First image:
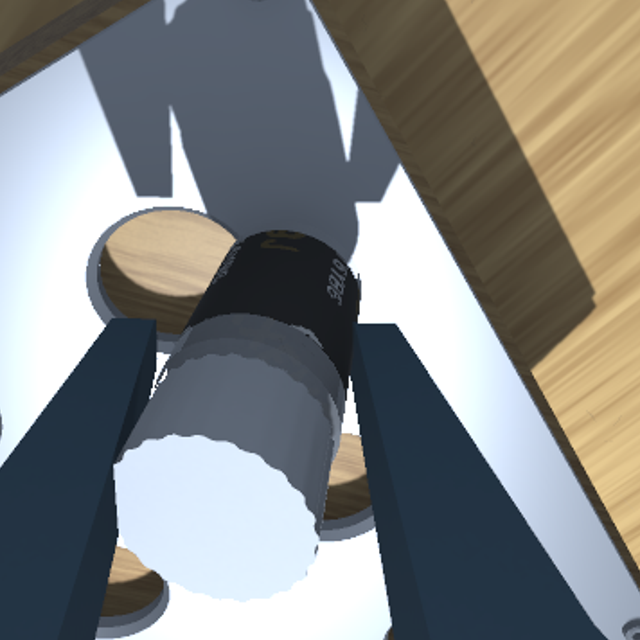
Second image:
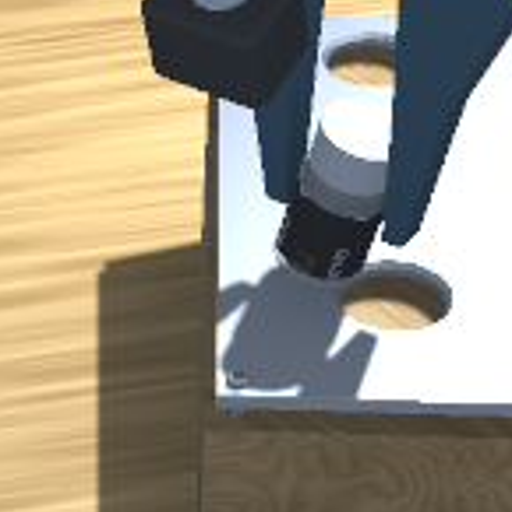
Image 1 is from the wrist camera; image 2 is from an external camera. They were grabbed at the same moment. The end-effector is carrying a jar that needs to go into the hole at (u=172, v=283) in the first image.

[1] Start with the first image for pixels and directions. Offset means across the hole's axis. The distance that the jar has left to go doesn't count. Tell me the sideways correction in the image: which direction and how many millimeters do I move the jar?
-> Left, 20.7 mm
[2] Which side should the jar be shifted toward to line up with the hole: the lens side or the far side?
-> the far side
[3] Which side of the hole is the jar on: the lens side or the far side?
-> the lens side
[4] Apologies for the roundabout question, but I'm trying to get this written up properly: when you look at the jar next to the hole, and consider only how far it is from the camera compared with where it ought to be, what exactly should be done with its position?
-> Move it farther from the camera
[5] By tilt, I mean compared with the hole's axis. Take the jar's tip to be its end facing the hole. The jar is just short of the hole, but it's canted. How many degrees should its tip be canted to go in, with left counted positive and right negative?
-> +13°
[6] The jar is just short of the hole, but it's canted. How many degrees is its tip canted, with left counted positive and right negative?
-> -13°
